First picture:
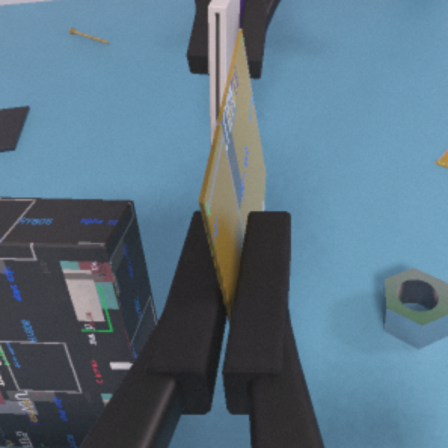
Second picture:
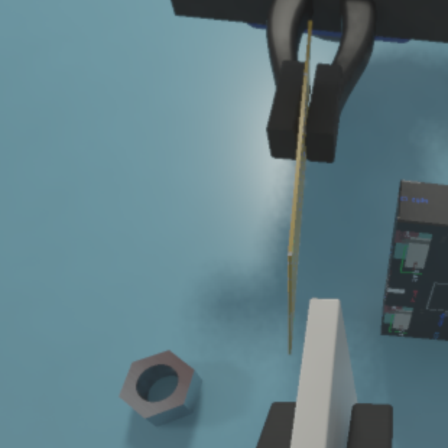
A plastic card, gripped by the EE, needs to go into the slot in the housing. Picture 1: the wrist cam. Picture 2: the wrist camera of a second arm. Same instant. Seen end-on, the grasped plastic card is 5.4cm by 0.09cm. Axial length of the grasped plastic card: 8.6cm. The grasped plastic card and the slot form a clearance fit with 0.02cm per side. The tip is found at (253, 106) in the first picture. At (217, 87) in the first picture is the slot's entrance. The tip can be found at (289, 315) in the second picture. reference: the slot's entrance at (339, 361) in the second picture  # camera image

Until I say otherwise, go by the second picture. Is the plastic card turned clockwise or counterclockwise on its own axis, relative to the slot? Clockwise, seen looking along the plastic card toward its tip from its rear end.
counterclockwise
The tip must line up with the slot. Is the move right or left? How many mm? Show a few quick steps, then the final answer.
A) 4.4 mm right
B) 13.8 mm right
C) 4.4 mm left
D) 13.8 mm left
Tip at (289, 315), slot at (339, 361)
Gap along the axis ≈ 12.8 mm
Pushed straight in, it lands at (282, 359)
Its miss has a component of 56.1 px left
Scale that way ≈ 4.06 px/mm
Offset = 56.1 / 4.06 = 13.8 mm
So: B
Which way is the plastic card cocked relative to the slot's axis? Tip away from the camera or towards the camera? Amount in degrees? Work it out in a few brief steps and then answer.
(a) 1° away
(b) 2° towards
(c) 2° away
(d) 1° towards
Tip at (289, 315)
50 mm back along its center line: (301, 174)
If it were straight, that would be at (310, 179)
The difference has a component of 4.3 px towards the camera
At about 2.35 px/mm, that's 4.3 / 2.35 = 1.8 mm
Its rear end leans asin(1.8 / 50) = 2° that way, so its tip points away from the camera
So: c
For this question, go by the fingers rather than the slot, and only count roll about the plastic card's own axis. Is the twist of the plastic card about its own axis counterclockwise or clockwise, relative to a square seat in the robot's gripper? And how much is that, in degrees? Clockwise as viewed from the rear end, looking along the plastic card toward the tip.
6° counterclockwise
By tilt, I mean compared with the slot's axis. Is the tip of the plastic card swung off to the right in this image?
Yes.
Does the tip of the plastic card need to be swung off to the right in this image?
No.
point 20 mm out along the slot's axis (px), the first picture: (207, 115)
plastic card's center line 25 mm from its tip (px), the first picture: (249, 145)
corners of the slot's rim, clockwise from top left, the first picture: (215, 15), (219, 16), (219, 148), (216, 148)
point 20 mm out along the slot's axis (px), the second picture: (344, 294)
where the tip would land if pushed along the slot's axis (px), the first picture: (257, 88)
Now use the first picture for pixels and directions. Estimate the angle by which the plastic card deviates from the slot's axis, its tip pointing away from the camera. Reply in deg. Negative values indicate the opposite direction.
3
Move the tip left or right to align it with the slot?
left
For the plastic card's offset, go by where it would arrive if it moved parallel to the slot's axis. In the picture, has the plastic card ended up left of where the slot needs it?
No
